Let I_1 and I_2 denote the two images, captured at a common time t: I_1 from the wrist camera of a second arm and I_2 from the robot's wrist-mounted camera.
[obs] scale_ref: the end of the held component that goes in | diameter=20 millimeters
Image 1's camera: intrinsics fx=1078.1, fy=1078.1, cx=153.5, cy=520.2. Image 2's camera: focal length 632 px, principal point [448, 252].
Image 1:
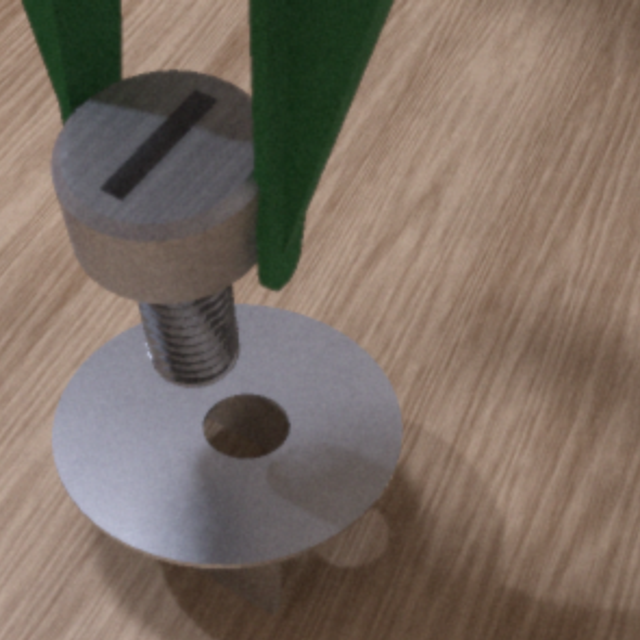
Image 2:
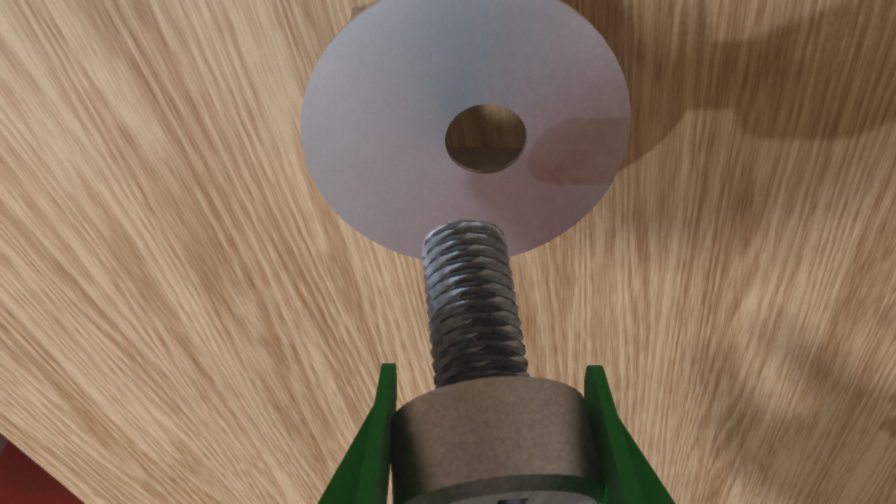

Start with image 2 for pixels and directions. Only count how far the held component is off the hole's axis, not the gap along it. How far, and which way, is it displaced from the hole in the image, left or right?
7.7 mm left
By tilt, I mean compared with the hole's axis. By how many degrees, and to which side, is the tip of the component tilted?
3° to the left
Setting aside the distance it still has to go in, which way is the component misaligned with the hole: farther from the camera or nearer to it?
Farther
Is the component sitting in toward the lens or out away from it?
out
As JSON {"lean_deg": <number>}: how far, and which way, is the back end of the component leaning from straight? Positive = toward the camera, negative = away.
{"lean_deg": -12}
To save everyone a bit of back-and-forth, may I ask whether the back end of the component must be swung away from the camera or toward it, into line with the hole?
Toward
